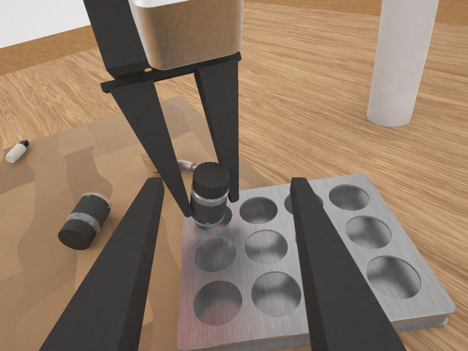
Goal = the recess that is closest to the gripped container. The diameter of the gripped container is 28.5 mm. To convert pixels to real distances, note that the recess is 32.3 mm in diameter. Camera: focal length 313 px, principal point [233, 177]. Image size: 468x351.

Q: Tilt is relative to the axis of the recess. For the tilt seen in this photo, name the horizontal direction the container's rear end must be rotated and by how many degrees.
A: Left, 13°
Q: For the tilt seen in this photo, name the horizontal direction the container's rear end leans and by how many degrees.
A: Right, 13°
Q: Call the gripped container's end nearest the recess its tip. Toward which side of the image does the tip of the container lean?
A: Left
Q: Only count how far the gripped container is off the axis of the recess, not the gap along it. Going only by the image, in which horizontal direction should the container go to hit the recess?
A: Rightward
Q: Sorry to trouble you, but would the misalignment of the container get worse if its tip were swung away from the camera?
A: Yes
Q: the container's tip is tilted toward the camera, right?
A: no
